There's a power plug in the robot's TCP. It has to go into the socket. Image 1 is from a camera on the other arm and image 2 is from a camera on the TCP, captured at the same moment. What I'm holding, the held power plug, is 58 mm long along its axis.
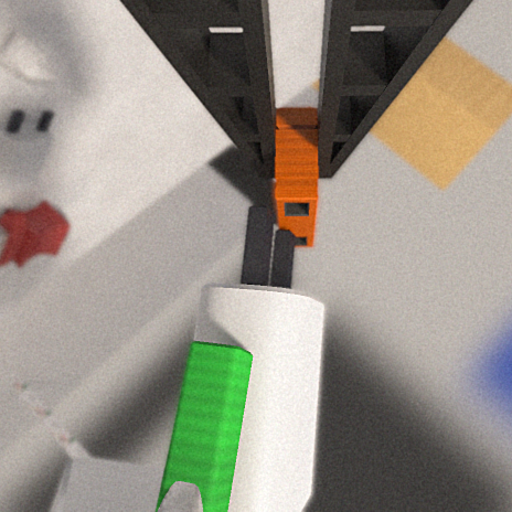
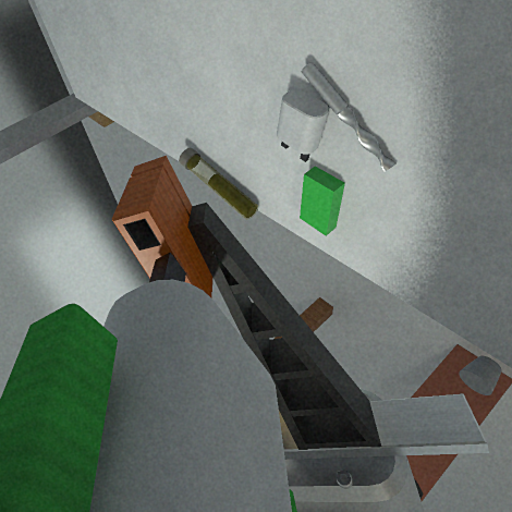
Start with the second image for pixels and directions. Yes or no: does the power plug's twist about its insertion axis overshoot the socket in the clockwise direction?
No

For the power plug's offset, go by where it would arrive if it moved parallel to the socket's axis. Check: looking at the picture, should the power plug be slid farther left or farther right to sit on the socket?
Farther left

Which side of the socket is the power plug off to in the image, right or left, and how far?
Right, 8.8 mm

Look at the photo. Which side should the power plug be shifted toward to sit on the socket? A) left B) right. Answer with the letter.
A

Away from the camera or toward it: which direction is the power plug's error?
Away from the camera.

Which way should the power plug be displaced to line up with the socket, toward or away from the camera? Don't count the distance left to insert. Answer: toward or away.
toward

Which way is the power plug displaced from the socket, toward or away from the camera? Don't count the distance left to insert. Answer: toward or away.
away

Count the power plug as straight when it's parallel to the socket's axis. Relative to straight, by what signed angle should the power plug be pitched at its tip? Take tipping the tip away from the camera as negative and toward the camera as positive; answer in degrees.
+10°

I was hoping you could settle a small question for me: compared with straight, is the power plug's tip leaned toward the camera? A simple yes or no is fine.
No

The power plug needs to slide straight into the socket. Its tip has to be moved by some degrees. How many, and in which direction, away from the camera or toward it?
10 degrees, toward the camera.
